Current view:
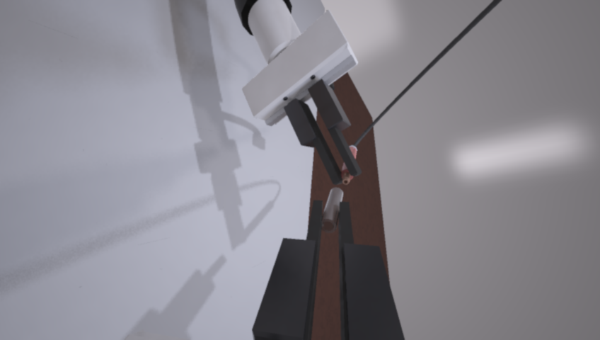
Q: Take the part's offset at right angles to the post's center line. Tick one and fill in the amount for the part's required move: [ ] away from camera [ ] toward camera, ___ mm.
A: Toward camera, 6.1 mm

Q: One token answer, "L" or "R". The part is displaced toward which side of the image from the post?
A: L

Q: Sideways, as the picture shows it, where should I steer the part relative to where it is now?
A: Further right
